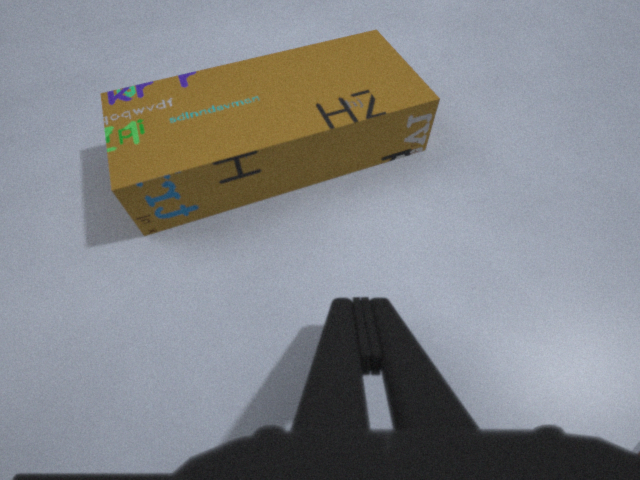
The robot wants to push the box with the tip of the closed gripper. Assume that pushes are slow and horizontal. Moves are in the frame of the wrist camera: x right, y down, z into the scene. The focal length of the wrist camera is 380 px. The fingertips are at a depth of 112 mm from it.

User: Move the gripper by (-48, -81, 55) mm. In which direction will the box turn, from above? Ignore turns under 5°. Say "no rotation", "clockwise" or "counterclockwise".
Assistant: clockwise

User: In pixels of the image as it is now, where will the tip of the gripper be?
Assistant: (237, 99)

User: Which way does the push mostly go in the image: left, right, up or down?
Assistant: up

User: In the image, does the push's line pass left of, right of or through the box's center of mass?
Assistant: Left of it

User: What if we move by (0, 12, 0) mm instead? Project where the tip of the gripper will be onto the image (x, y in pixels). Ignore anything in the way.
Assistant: (360, 345)

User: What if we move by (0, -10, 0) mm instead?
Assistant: (360, 272)
